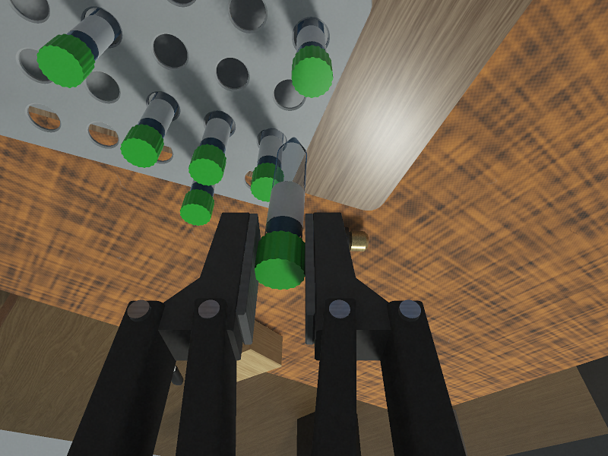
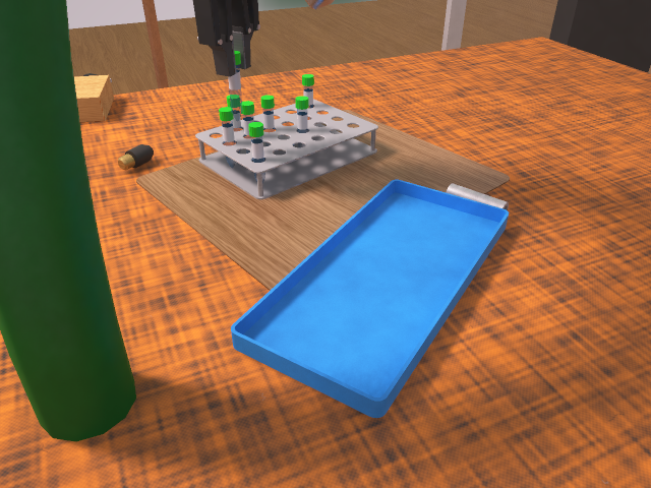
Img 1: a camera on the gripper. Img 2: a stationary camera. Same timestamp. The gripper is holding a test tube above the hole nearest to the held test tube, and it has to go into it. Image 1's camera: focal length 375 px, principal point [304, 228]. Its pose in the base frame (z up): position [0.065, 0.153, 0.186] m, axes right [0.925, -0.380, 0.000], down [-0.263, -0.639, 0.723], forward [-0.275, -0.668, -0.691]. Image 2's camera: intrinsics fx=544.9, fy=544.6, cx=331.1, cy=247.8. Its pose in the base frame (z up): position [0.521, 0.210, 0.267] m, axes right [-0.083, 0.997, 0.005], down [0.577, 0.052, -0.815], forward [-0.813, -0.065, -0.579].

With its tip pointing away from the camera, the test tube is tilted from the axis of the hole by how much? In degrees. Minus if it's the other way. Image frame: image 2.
-2

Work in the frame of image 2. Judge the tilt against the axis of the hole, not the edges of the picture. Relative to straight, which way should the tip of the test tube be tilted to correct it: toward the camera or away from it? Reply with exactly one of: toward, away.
away

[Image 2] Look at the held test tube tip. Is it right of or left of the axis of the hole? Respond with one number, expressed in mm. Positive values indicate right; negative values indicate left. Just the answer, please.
-3.2

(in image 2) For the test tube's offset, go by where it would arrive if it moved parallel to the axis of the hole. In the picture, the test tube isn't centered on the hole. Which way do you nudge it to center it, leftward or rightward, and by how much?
Rightward, 3.2 mm

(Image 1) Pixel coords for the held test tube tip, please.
[293, 140]

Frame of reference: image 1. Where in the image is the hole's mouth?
[289, 95]

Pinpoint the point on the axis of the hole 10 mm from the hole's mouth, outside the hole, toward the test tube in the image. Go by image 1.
[288, 106]

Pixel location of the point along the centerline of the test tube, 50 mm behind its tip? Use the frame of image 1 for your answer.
[283, 236]

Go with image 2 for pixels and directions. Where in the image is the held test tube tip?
[237, 120]

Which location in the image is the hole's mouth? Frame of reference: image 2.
[243, 150]

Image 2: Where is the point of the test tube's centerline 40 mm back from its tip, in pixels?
[234, 79]

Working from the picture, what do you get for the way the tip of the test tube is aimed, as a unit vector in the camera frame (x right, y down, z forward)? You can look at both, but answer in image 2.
[-0.03, 0.84, 0.55]

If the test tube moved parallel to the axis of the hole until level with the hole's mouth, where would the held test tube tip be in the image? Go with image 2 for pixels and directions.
[240, 151]

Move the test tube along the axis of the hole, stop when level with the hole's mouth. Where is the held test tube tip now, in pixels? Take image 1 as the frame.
[295, 99]

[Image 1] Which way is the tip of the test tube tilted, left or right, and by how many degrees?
Right, 2 degrees

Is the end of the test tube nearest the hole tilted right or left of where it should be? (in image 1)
right
